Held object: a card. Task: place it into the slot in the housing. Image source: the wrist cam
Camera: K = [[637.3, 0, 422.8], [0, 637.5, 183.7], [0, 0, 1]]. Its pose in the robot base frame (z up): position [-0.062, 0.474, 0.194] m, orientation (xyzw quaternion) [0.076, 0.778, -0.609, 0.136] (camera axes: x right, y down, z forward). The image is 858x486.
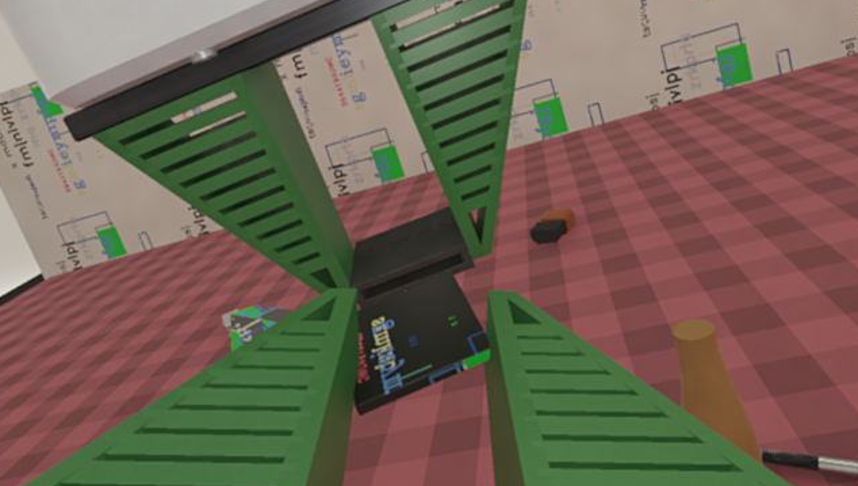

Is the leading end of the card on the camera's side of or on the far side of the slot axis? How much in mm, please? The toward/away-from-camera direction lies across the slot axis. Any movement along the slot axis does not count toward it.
Camera's side, 2 mm
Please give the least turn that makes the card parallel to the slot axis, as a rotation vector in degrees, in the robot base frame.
[-3, -1, -9]
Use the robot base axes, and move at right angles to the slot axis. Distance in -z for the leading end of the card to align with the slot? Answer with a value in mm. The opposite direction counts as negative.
+3
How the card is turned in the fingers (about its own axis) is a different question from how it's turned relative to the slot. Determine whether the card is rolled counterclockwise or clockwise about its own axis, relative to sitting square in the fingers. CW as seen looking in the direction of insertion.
Counterclockwise
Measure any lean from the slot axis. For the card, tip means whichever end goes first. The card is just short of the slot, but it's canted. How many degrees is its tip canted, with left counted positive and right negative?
+8°
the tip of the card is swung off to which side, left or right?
left
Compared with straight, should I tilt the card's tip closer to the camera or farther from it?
Closer to the camera.
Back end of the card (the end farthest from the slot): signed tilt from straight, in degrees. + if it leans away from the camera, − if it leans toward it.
-6°
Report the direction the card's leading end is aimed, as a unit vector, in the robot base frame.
[0.20, -0.98, 0.08]
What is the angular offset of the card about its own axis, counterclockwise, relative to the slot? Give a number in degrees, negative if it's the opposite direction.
-2
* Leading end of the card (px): [400, 297]
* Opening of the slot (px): [412, 277]
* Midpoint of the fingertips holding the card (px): [422, 326]
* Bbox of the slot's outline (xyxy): [360, 254, 464, 300]
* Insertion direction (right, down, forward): [-0.03, -0.36, 0.93]
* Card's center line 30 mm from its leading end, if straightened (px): [400, 392]
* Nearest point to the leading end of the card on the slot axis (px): [413, 306]
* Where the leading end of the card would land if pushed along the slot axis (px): [400, 268]
